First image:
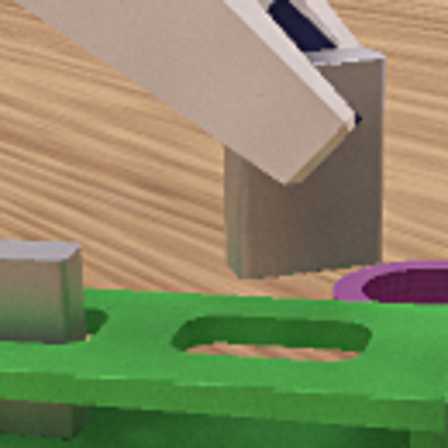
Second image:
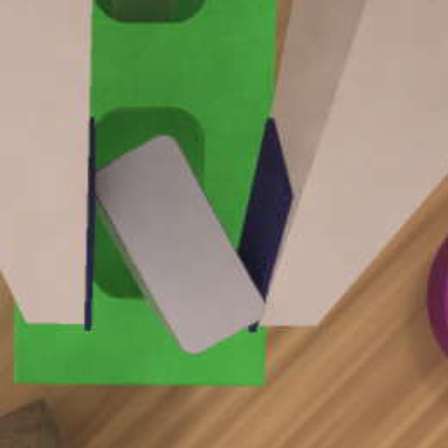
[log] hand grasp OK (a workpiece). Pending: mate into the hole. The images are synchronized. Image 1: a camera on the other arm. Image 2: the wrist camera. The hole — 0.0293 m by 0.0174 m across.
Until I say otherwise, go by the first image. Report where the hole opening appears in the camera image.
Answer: (270, 337)
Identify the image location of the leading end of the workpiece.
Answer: (303, 263)
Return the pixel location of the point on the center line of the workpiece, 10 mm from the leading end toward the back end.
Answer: (303, 197)
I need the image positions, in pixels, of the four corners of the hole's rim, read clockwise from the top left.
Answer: (191, 313), (377, 323), (358, 363), (161, 351)
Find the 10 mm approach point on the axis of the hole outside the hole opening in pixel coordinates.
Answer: (270, 274)
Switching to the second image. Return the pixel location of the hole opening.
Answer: (146, 204)
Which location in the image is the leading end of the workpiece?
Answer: (152, 238)
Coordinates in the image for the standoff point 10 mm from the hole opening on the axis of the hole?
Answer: (152, 202)
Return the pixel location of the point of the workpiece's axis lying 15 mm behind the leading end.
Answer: (163, 241)
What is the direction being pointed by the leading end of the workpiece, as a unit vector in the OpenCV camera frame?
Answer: [0.01, -0.09, 1.00]
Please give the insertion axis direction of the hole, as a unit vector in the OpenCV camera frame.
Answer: [0.01, -0.09, 1.00]
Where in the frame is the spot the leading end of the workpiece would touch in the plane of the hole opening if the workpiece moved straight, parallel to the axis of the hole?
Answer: (145, 236)
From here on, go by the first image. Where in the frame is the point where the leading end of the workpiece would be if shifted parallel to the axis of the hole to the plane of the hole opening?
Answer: (303, 339)
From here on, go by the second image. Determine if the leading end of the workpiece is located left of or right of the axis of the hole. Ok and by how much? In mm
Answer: 0 mm
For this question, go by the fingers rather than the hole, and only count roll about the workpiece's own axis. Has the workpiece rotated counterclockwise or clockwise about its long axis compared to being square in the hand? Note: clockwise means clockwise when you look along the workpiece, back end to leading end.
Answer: Counterclockwise
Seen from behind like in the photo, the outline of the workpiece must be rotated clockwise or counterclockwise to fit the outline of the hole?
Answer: clockwise
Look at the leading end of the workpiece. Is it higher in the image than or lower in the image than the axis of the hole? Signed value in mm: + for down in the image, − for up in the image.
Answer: +5
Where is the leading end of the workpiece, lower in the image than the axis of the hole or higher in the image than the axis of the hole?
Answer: Lower
